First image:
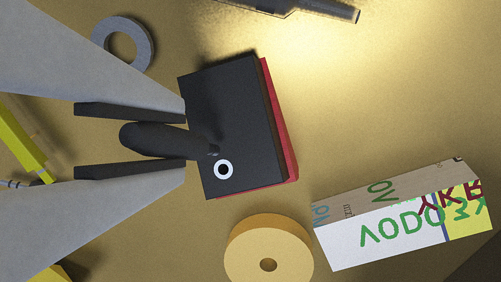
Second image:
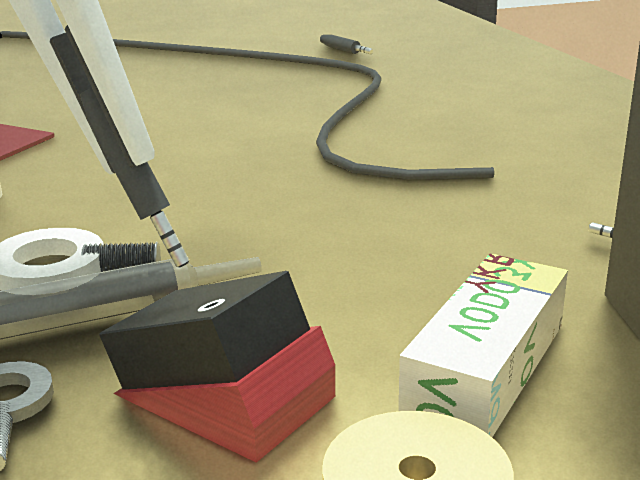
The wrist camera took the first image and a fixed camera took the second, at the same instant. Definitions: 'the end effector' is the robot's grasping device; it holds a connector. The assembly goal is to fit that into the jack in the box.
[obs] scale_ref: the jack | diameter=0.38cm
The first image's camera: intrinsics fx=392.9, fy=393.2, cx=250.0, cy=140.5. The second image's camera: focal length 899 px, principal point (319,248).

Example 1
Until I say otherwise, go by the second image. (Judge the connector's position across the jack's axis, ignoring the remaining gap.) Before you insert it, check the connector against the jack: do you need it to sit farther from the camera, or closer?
Closer

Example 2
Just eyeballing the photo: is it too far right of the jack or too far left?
It's too far left.

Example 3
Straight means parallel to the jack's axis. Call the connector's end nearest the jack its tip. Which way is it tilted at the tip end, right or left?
right

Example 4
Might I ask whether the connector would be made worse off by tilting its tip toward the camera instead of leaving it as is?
Yes
